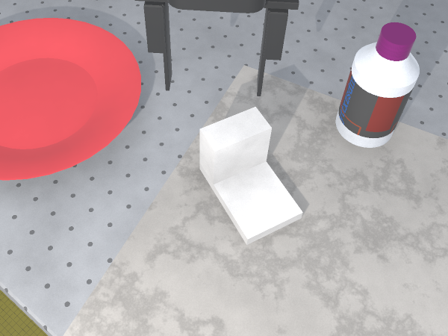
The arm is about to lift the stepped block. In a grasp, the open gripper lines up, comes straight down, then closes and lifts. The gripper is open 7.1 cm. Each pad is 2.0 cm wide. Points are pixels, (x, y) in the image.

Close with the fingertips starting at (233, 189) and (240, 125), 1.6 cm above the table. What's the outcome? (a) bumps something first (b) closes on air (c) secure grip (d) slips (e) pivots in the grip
c
